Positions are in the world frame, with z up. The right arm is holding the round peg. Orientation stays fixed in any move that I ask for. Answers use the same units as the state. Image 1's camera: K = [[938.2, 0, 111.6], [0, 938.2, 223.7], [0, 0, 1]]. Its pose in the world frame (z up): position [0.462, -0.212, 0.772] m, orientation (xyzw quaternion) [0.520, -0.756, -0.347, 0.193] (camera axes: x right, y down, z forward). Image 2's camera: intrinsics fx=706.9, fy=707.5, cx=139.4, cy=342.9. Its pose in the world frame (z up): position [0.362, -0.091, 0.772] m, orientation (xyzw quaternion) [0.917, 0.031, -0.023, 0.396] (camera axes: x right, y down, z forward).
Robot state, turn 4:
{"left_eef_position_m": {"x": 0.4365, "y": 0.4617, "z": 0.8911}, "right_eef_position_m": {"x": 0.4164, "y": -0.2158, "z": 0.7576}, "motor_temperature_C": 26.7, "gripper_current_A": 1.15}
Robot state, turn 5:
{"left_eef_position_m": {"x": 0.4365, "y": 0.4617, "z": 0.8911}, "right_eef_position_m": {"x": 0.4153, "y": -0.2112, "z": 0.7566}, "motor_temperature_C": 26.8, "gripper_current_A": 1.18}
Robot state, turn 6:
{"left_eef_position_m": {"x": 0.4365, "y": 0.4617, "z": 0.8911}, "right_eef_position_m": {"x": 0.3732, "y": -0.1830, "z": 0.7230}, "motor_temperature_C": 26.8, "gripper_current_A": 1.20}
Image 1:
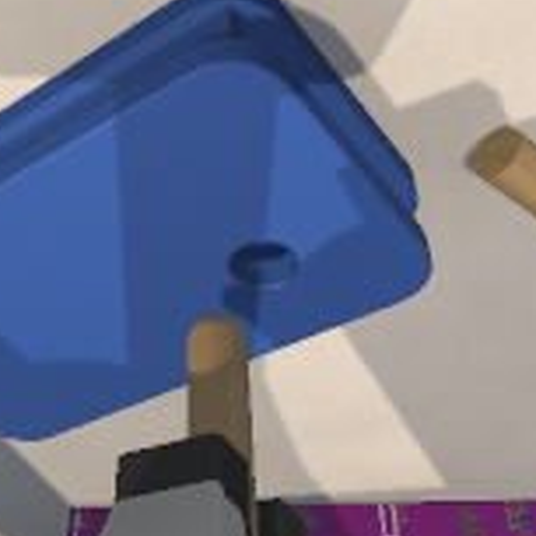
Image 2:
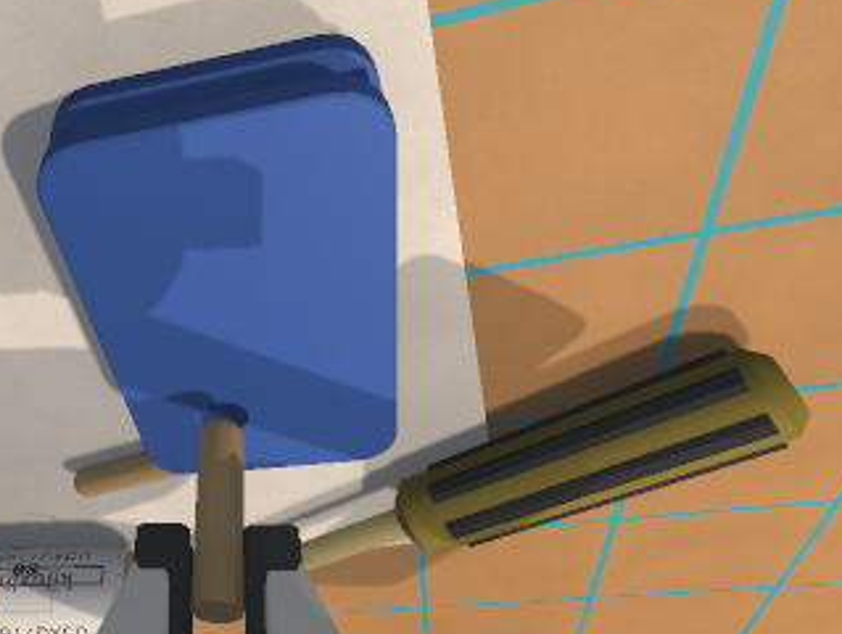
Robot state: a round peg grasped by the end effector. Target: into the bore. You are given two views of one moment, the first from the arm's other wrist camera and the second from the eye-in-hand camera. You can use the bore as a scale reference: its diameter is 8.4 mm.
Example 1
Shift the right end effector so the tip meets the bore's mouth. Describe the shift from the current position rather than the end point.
{"x": 0.0012, "y": -0.0064, "z": -0.0060}
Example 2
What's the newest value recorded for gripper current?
1.20 A
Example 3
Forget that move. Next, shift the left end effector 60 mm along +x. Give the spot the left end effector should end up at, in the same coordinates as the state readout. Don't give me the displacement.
{"x": 0.4965, "y": 0.4617, "z": 0.8911}
